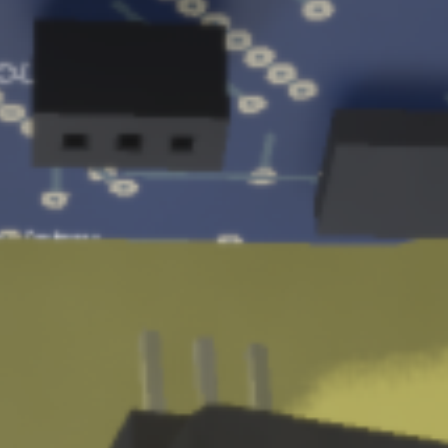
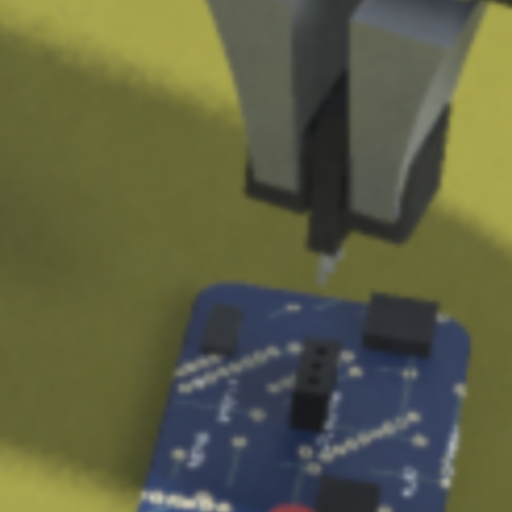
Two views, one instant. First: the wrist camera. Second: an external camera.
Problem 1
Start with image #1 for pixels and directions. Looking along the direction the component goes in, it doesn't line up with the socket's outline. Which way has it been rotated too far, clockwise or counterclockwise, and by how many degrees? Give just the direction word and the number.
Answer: clockwise 13.4
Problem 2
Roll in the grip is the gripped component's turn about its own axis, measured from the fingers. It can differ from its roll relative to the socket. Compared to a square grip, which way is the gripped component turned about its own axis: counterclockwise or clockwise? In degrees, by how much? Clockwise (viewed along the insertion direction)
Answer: 0.0°
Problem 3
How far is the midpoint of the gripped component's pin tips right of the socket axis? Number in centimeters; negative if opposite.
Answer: 0.43
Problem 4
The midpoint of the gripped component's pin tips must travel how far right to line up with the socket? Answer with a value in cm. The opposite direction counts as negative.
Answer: -0.43
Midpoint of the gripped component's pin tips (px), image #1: (202, 341)
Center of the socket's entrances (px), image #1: (129, 143)
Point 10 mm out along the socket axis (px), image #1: (132, 270)
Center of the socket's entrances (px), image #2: (317, 365)
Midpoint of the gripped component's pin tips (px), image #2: (330, 270)
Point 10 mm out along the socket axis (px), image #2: (323, 315)
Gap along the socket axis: 1.52 cm
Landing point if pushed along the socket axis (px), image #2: (321, 347)
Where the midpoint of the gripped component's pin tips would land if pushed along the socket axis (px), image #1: (195, 145)
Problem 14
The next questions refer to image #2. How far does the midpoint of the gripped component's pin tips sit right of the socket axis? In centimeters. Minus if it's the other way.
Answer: 0.03
